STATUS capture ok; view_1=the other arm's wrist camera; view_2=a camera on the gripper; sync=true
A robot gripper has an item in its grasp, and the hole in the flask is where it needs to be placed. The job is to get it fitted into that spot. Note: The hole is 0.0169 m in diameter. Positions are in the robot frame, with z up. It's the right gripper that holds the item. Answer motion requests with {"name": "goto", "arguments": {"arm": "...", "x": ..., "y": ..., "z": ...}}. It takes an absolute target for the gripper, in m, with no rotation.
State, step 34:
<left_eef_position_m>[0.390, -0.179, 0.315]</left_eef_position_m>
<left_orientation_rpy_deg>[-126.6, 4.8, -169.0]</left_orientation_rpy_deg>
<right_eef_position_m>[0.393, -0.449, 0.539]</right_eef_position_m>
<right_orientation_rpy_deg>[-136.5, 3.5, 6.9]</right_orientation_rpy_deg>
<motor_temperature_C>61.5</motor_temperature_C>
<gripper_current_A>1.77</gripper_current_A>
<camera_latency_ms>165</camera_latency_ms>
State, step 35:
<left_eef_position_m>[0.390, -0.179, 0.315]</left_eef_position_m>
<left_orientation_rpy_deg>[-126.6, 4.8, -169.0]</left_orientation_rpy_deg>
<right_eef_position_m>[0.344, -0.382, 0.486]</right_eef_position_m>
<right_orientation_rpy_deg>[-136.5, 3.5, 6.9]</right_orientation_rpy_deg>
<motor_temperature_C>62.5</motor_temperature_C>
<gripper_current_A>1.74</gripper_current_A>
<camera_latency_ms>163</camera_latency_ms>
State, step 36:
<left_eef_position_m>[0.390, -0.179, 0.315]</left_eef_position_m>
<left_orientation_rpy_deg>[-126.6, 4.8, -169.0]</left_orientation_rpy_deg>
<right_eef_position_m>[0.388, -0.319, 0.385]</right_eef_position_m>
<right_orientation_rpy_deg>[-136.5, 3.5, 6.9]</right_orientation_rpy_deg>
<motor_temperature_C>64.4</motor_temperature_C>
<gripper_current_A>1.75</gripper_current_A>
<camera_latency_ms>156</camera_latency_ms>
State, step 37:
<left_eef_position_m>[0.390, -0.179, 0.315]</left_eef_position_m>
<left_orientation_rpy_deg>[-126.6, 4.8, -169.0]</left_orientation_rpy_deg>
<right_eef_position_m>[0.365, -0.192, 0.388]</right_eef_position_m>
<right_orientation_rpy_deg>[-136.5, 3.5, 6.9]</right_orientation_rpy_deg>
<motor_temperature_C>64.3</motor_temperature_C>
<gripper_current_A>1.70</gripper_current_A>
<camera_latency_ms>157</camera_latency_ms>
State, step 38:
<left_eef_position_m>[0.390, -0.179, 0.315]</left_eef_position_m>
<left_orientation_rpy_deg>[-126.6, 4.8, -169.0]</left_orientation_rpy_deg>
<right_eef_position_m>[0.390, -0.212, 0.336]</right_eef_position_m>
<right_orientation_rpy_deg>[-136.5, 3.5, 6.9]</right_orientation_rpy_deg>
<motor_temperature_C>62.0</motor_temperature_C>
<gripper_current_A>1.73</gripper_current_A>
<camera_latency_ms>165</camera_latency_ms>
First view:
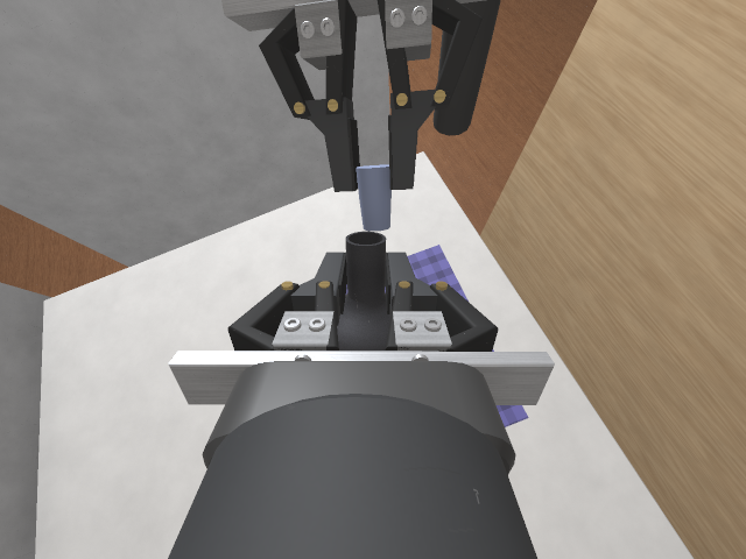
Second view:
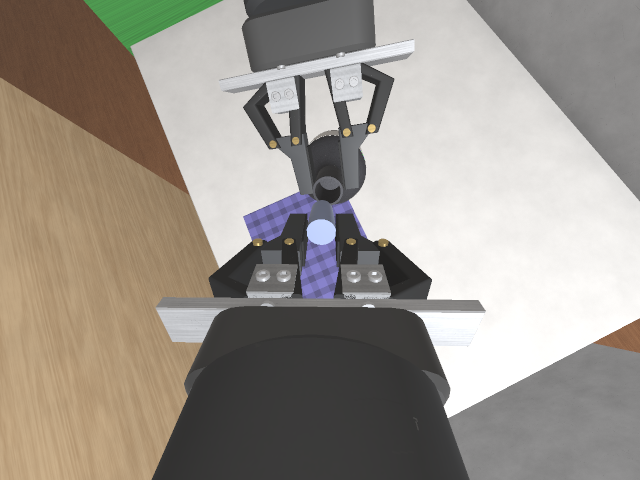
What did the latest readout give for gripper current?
1.73 A

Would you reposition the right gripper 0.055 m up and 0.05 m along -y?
{"name": "goto", "arguments": {"arm": "right", "x": 0.390, "y": -0.262, "z": 0.391}}
